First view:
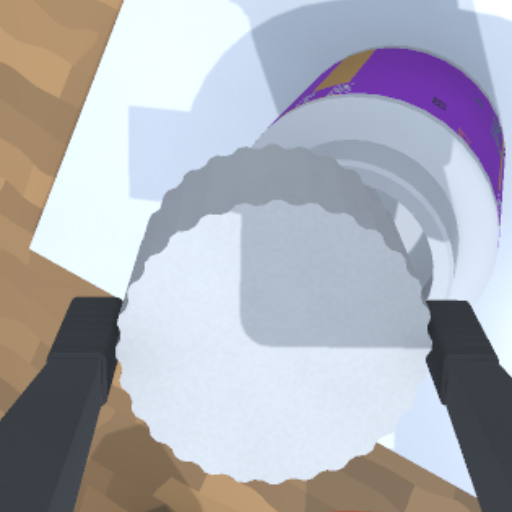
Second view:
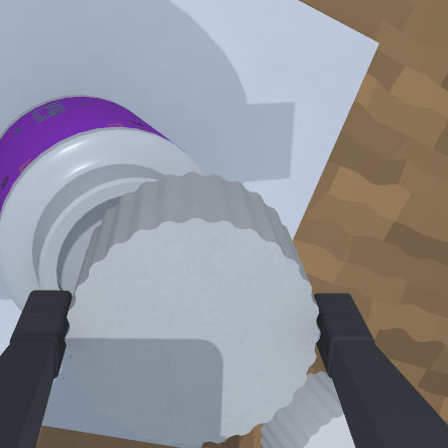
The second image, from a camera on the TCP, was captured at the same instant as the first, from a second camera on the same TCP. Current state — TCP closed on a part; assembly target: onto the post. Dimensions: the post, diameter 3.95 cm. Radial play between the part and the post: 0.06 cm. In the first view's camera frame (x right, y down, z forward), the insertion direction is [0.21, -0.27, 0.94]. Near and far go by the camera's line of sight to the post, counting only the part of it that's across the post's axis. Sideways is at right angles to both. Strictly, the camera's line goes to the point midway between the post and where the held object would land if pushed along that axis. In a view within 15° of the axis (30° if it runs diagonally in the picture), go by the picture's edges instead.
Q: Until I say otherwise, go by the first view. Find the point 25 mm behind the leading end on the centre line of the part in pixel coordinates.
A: [275, 342]
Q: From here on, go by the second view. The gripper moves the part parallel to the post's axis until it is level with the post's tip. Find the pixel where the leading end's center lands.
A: [181, 260]
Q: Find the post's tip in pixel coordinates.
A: [131, 264]
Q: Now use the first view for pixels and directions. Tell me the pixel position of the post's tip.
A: [344, 264]
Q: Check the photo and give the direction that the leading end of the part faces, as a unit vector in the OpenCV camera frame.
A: [-0.09, -0.26, 0.96]
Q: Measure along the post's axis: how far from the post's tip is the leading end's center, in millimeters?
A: 7.1 mm
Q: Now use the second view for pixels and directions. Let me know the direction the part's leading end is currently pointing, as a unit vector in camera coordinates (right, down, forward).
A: [-0.09, -0.26, 0.96]
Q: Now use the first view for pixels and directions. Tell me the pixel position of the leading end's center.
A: [271, 269]
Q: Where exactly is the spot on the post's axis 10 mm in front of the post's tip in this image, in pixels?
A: [332, 289]
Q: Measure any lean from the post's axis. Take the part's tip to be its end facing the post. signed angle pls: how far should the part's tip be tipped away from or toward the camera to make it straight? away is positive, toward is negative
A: -9°
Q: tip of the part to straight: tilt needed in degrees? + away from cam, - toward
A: -9°
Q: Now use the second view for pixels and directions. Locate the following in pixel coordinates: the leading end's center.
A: [191, 272]
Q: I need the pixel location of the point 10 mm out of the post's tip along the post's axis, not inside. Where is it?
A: [143, 282]
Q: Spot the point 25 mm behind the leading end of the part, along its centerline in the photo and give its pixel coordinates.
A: [194, 332]
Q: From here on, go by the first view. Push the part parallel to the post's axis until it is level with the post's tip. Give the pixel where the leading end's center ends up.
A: [282, 252]
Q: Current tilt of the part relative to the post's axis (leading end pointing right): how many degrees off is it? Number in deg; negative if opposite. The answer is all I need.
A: -15
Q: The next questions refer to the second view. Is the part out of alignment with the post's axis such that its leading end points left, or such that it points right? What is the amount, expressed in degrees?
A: right, 17 deg
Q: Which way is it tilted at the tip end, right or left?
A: right
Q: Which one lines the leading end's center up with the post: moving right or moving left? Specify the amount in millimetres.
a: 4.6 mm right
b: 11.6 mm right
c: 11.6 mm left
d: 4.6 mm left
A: c
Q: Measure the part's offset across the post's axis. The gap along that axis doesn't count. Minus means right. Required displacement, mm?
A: 11.6 mm
